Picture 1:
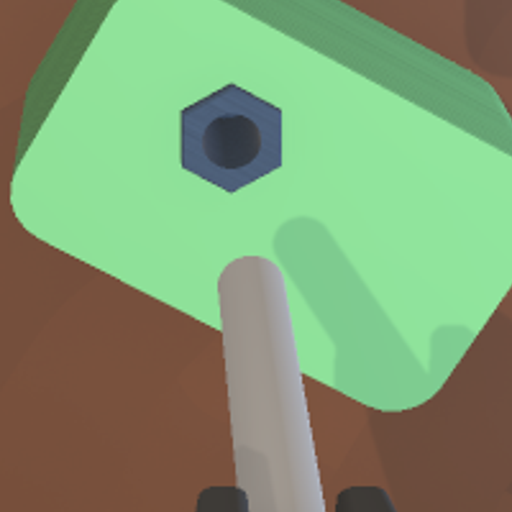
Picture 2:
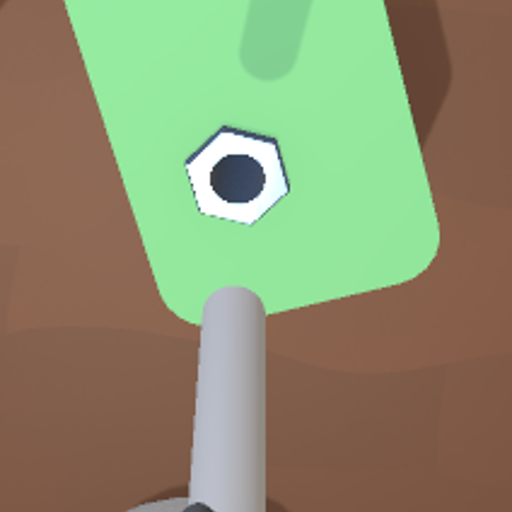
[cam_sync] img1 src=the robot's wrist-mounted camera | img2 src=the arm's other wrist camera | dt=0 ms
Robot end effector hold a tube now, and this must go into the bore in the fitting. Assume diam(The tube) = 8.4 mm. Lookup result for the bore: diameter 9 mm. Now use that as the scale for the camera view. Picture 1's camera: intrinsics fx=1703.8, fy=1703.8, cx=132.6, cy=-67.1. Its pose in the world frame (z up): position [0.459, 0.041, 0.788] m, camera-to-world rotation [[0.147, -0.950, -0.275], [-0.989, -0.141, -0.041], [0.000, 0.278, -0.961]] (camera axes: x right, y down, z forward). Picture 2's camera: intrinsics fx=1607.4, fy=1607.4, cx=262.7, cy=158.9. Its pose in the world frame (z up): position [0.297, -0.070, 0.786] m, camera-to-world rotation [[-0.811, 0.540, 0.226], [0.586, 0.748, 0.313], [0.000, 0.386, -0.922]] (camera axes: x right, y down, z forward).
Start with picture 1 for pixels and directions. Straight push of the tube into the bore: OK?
Yes. It's lined up and straight, so push it straight in.
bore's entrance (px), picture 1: [231, 141]
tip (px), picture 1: [251, 285]
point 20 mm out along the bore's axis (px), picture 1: [239, 197]
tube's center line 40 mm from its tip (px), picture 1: [276, 470]
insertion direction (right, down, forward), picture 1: [0.00, -0.28, 0.96]
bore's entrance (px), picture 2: [237, 178]
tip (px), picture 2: [233, 313]
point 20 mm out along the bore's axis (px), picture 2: [235, 232]
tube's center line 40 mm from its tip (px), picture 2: [228, 484]
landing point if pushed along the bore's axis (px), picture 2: [238, 178]
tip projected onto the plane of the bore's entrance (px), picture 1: [231, 142]

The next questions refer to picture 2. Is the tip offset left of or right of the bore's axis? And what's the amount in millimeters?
0 mm
